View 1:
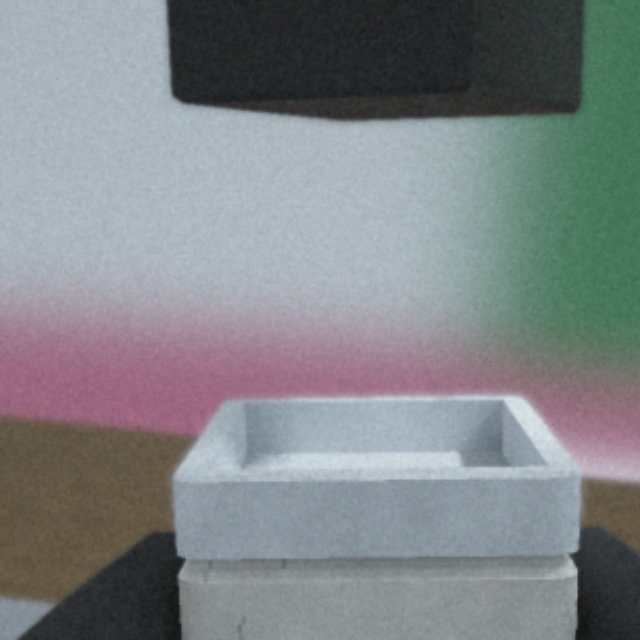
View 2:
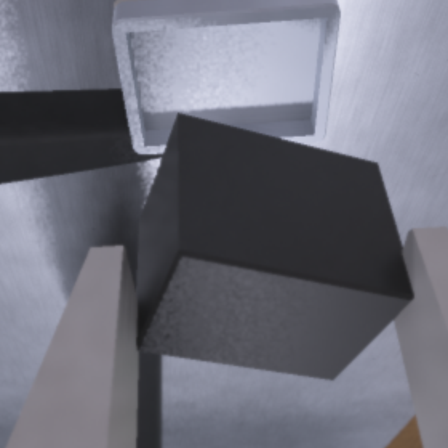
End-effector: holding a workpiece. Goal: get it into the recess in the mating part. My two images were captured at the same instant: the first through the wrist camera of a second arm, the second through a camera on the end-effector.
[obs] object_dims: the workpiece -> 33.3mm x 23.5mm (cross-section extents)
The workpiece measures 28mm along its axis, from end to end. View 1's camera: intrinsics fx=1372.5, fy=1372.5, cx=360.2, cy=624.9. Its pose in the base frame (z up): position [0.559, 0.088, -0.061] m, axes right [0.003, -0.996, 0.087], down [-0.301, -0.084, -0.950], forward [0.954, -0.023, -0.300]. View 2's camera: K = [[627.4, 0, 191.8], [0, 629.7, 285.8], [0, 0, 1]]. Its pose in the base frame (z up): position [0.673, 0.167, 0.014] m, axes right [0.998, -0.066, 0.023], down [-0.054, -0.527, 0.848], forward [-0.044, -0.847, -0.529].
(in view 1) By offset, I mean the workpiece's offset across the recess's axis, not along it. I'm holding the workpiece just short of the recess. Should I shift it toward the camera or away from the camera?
I should shift it toward the camera.

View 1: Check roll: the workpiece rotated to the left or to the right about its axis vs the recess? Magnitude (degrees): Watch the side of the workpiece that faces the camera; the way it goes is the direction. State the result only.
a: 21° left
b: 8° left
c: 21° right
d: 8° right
a

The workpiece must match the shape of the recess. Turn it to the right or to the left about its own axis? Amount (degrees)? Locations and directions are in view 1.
21° right

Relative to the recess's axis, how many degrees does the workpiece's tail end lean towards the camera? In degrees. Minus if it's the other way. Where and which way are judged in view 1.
0

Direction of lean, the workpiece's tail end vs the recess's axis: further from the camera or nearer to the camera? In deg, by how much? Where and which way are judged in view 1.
0°

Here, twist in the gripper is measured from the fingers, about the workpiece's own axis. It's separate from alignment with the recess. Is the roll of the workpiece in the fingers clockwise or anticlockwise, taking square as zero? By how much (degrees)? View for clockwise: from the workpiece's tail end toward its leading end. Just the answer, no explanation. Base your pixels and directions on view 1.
21° clockwise

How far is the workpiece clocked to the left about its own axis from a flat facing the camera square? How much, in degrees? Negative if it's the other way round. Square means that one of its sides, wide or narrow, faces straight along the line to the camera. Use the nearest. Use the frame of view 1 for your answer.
20

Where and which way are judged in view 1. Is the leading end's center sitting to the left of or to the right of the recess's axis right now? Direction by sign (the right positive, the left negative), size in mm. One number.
2

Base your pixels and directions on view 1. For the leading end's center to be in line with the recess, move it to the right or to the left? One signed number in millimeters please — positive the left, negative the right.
2

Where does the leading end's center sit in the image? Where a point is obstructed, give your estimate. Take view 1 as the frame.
(395, 109)

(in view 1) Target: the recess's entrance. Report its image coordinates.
(375, 429)

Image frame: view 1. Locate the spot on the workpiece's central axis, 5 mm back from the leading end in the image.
(395, 44)

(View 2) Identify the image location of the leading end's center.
(253, 190)

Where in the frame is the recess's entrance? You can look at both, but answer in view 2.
(227, 88)

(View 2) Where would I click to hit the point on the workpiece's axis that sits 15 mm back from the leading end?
(260, 258)

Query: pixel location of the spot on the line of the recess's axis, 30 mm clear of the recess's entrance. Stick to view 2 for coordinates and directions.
(237, 199)

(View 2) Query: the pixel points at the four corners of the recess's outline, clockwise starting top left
(125, 32), (327, 17), (314, 135), (144, 146)

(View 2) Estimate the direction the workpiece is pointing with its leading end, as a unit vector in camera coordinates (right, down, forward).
[-0.02, -0.79, 0.61]

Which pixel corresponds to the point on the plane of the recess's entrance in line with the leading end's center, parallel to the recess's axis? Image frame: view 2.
(242, 95)

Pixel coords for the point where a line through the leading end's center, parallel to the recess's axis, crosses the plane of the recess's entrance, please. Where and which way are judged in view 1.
(397, 423)
